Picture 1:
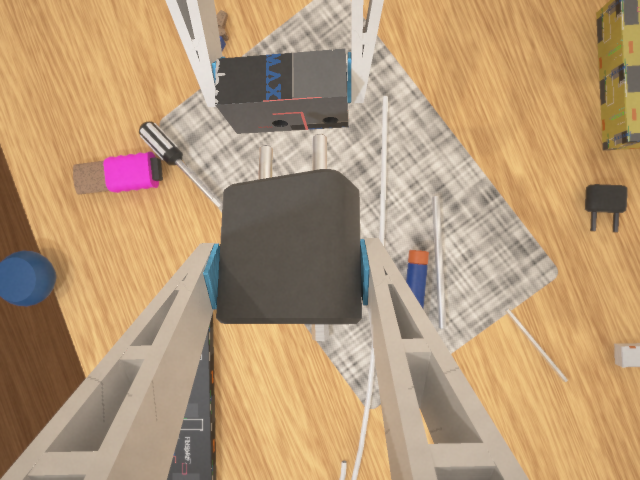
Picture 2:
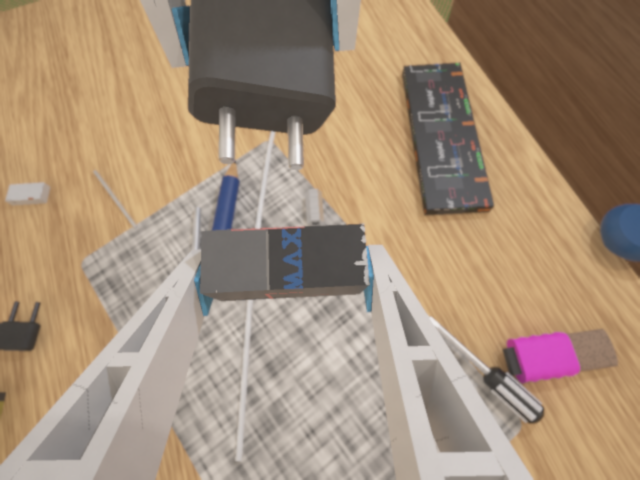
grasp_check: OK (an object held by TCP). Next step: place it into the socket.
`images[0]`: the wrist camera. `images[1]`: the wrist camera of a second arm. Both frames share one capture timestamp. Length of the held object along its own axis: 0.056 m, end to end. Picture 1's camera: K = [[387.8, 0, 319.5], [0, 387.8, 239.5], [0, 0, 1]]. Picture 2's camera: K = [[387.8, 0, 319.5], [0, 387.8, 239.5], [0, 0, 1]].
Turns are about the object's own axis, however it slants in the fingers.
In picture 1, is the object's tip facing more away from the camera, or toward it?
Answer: Away

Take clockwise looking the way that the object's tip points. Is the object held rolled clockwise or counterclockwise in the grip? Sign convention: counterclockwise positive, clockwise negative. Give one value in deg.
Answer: 23

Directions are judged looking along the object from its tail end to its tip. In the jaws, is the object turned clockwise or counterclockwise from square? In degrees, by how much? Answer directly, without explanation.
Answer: Counterclockwise, 23°

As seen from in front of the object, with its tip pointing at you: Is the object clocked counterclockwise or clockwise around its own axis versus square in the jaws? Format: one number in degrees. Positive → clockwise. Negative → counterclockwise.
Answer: 23
